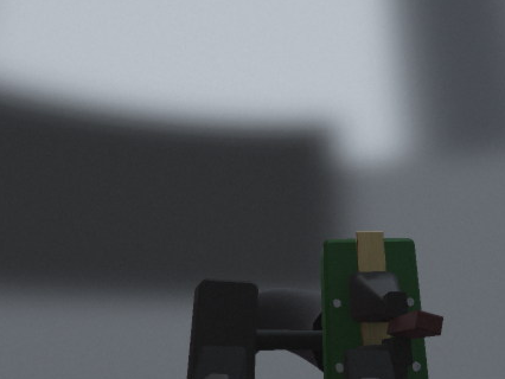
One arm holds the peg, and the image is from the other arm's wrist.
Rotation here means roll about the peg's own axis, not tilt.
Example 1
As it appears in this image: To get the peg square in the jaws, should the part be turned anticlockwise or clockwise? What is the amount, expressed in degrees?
16 deg anticlockwise

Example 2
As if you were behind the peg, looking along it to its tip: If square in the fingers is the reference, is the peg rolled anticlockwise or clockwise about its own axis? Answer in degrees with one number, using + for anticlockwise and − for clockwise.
16

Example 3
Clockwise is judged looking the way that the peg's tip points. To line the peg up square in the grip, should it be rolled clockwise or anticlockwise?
Clockwise
